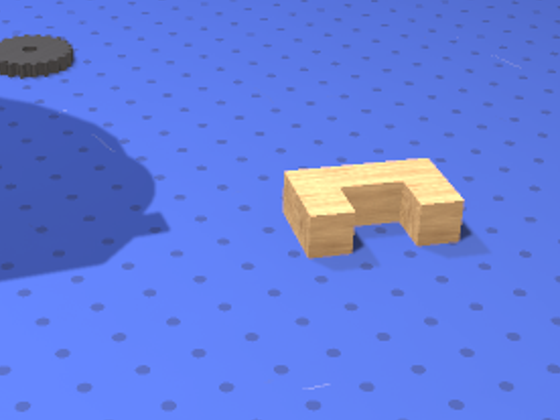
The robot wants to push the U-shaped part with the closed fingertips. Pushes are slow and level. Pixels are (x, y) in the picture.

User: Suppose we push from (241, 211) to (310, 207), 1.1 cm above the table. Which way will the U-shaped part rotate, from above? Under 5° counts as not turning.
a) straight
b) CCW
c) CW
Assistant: a

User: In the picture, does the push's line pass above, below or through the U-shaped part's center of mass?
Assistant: Through it

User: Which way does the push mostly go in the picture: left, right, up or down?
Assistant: right
